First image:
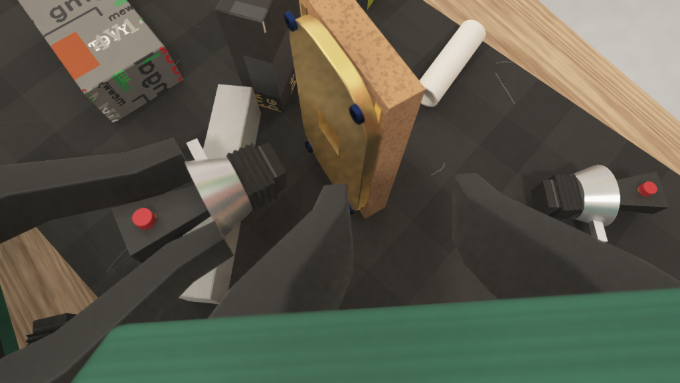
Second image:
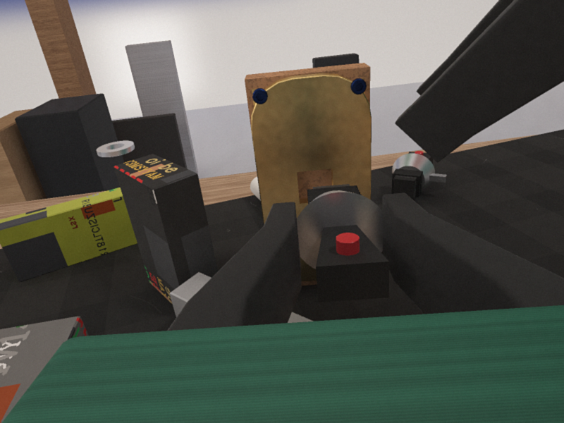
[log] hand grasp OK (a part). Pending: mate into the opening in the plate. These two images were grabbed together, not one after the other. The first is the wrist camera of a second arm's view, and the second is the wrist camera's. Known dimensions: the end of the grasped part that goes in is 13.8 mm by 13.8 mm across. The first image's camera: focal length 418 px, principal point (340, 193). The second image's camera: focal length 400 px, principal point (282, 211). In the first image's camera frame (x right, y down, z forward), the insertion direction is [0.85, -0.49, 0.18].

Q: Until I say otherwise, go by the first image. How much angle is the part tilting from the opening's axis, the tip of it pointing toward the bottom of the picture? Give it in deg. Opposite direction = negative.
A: 3
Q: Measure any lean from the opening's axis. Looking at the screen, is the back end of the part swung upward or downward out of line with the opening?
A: upward
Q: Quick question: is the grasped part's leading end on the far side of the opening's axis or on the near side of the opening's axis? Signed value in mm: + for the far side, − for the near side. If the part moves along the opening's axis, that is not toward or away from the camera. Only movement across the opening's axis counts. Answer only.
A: -5.4
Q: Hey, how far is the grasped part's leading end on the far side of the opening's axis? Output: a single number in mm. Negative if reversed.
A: -5.4
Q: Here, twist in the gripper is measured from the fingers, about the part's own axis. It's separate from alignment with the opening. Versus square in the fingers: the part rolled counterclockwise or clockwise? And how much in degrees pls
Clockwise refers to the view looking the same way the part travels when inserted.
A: 0°
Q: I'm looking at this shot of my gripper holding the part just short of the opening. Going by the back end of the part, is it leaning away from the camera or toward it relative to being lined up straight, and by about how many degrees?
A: Toward the camera, 4°
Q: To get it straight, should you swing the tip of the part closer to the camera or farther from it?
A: closer
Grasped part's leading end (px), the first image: (278, 165)
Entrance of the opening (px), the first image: (328, 131)
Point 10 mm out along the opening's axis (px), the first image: (306, 143)
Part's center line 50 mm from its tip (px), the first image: (147, 226)
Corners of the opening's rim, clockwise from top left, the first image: (317, 106), (338, 137), (338, 155), (319, 126)
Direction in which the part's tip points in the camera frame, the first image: [0.86, -0.44, 0.26]
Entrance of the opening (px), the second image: (315, 186)
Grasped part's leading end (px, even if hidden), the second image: (331, 201)
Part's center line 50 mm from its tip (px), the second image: (349, 267)
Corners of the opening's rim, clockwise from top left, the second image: (296, 172), (332, 168), (333, 200), (299, 203)
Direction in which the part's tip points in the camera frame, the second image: [0.02, -0.38, 0.92]
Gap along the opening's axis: 24.0 mm
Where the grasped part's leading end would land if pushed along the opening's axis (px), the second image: (324, 177)
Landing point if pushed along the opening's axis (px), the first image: (333, 135)
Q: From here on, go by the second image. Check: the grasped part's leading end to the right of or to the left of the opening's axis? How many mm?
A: Right, 4.9 mm
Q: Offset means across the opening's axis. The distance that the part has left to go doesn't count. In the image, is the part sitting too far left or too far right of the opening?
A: Right
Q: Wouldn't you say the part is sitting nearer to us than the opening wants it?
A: Yes
